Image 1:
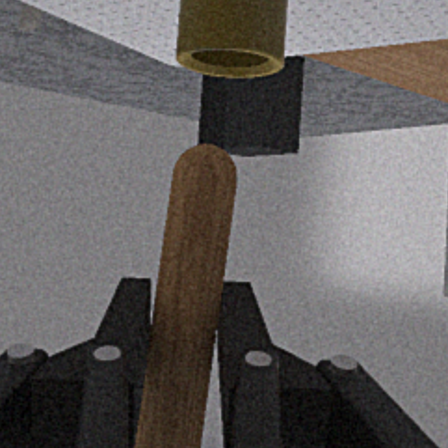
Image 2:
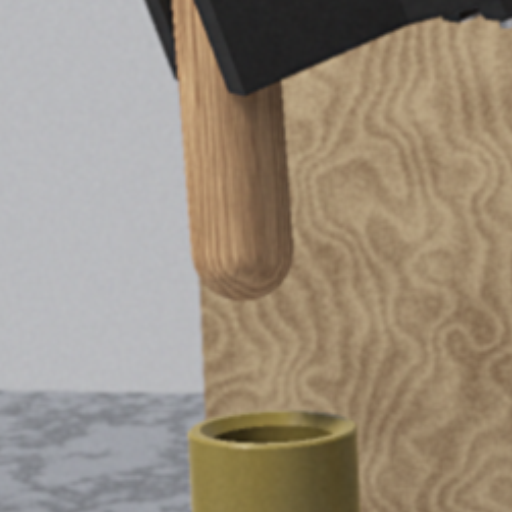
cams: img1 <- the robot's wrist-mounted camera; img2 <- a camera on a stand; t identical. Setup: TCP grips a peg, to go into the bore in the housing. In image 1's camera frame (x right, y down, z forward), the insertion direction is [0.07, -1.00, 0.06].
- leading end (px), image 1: [209, 145]
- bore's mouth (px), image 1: [229, 64]
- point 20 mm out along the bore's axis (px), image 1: [223, 149]
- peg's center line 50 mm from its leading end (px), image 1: [179, 359]
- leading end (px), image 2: [246, 300]
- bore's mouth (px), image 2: [272, 427]
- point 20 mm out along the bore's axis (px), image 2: [267, 295]
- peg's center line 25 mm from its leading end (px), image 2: [233, 133]
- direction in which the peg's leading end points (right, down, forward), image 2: [0.07, 1.00, 0.04]
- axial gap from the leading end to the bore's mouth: 19.0 mm
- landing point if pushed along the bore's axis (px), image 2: [251, 425]
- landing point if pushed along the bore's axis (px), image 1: [215, 65]
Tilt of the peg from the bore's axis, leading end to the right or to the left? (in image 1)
right
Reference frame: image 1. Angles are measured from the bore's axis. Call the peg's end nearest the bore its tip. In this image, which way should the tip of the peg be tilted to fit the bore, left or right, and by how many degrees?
Left, 4 degrees
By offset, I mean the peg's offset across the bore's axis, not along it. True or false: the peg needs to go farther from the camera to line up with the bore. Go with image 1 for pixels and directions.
False
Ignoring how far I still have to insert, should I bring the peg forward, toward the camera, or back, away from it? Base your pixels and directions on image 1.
I should bring it forward.
